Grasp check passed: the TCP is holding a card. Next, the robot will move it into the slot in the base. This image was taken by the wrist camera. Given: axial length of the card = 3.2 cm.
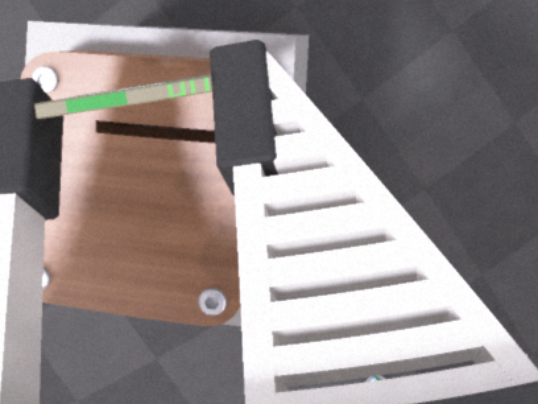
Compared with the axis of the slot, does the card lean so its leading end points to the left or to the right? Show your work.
Leading end at [150, 90]
30 mm back along its center line: [124, 97]
If it were straight, that would be at [98, 105]
The difference has a component of 25.5 px to the right
At about 7.13 px/mm, that's 25.5 / 7.13 = 3.6 mm
Its back end leans asin(3.6 / 30) = 7° that way, so its leading end points to the left
Final answer: Left
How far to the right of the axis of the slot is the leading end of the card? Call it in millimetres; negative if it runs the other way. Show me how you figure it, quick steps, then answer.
Leading end at [150, 90], slot at [158, 132]
Gap along the axis ≈ 8.5 mm
Pushed straight in, it lands at [160, 86]
Its miss has a component of 2.3 px to the right
Scale that way ≈ 5.31 px/mm
Offset = 2.3 / 5.31 = 0.4 mm
Final answer: 0.4
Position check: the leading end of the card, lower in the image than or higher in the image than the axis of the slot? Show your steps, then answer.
Leading end at [150, 90], slot at [158, 132]
Gap along the axis ≈ 8.5 mm
Pushed straight in, it lands at [160, 86]
Its miss has a component of 45.5 px toward the top of the picture
Scale that way ≈ 5.41 px/mm
Offset = 45.5 / 5.41 = 8.4 mm
Final answer: Higher
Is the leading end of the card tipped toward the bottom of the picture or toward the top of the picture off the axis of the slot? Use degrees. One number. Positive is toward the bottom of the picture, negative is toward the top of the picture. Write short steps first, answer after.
Leading end at [150, 90]
30 mm back along its center line: [124, 97]
If it were straight, that would be at [98, 105]
The difference has a component of 8.4 px toward the top of the picture
At about 7.38 px/mm, that's 8.4 / 7.38 = 1.1 mm
Its back end leans asin(1.1 / 30) = 2° that way, so its leading end points toward the bottom of the picture
Final answer: 2
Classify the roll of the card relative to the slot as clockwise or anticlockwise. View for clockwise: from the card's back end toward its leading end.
Anticlockwise
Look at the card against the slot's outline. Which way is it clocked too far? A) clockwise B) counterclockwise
B
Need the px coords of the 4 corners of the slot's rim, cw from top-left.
[95, 120], [224, 131], [223, 144], [95, 132]
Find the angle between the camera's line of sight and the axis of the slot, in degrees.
15°
